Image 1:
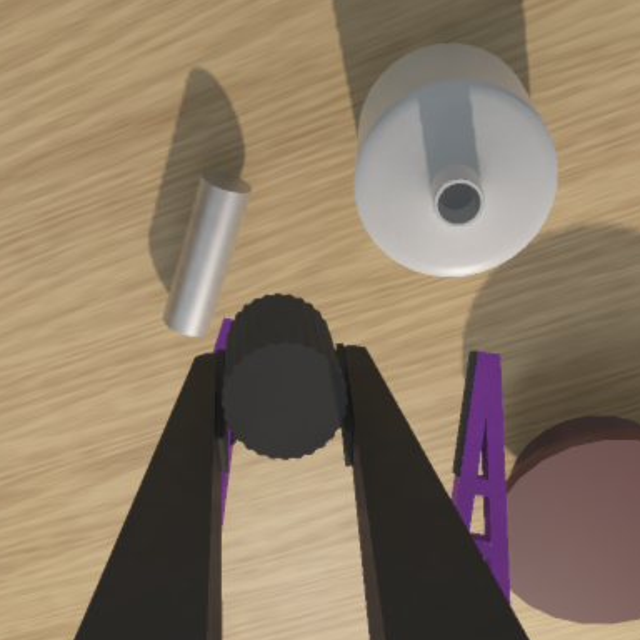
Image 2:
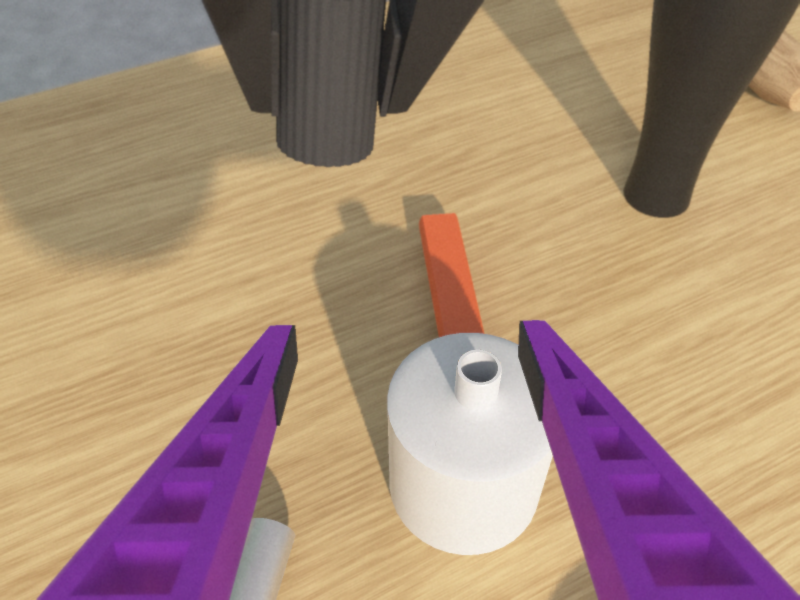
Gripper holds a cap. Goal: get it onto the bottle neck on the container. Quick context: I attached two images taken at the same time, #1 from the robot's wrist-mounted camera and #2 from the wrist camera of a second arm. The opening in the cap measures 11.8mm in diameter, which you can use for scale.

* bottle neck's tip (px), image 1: [459, 203]
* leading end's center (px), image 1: [278, 344]
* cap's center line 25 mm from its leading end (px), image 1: [284, 400]
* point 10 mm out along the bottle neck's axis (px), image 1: [462, 219]
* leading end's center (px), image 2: [325, 143]
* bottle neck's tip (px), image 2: [479, 367]
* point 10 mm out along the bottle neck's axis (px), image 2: [482, 341]
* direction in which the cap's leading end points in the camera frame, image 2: [-0.10, 0.77, 0.63]
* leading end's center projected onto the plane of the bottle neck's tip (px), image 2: [348, 380]
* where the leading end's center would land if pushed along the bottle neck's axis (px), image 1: [308, 203]

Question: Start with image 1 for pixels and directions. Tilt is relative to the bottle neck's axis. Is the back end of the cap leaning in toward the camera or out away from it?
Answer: toward

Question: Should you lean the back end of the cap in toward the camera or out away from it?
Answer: away

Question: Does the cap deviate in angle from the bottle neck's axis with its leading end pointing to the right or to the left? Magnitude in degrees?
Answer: left, 7°

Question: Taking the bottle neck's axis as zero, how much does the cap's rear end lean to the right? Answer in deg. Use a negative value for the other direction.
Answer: 7

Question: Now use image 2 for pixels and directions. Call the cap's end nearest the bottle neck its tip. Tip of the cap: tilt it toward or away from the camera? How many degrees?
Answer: Away, 10°

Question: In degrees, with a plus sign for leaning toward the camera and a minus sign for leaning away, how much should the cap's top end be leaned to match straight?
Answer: +10°

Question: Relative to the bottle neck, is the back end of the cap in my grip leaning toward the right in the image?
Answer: Yes

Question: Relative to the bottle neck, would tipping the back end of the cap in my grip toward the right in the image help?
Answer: No
